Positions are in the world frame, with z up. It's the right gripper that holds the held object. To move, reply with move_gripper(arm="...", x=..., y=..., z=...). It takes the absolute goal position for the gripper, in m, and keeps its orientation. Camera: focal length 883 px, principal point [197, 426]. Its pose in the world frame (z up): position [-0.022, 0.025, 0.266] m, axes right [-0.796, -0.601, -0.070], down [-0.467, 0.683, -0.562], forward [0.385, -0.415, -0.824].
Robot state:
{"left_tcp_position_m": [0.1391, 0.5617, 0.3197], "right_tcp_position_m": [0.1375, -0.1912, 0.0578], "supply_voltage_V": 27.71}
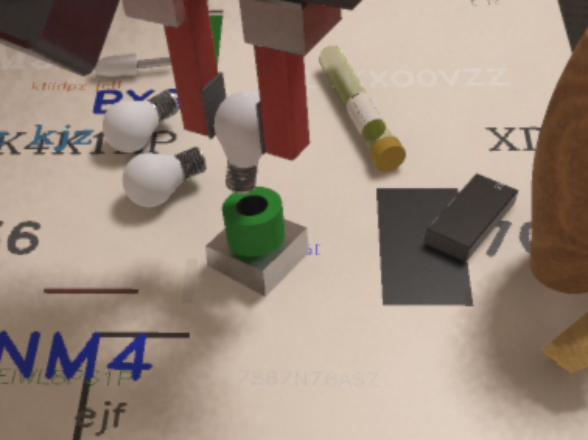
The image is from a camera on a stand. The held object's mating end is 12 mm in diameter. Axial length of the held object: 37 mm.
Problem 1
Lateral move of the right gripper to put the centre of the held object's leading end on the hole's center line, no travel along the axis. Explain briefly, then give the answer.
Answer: Now at [0.1375, -0.1912, 0.0578]
Move by [-0.0032, -0.0013, 0.0003]
x: 0.1375 - 0.0032 = 0.1343
y: -0.1912 - 0.0013 = -0.1925
z: 0.0578 + 0.0003 = 0.0581
Final answer: move_gripper(arm="right", x=0.1343, y=-0.1925, z=0.0581)
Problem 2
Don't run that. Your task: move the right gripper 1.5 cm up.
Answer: move_gripper(arm="right", x=0.1375, y=-0.1912, z=0.0728)
